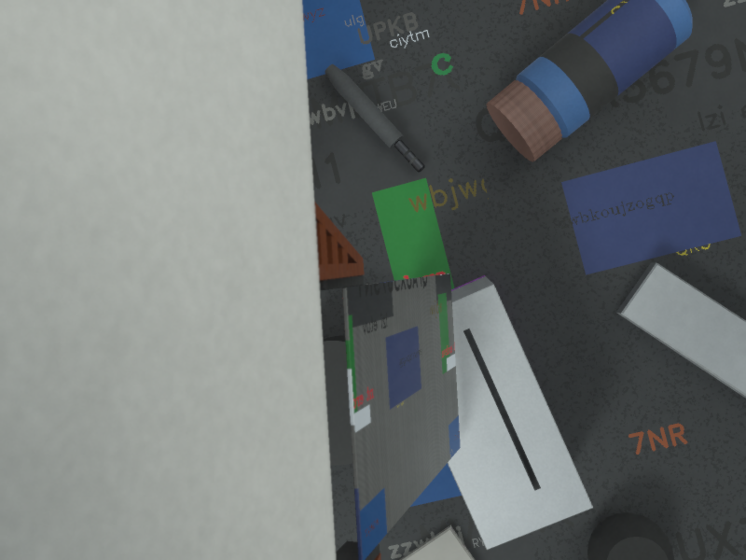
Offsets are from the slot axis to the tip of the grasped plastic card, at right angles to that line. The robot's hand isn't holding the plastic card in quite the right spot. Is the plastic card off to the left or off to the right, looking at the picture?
It's off to the left.
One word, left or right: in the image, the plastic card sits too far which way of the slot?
left
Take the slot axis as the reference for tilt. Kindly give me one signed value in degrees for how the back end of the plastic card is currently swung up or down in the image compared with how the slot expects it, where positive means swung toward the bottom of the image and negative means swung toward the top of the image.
-2°
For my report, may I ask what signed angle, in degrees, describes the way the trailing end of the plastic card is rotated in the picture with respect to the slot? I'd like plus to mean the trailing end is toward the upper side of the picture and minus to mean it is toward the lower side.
+2°
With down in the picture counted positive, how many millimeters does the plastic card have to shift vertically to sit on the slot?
15.8 mm
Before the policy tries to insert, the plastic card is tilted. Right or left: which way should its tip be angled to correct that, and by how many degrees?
Left, 15 degrees
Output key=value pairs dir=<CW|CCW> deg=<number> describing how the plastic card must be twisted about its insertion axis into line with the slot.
dir=CCW deg=20
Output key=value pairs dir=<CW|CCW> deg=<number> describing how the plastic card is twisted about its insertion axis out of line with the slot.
dir=CW deg=20
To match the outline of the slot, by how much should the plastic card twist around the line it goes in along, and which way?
Anticlockwise, 20°.
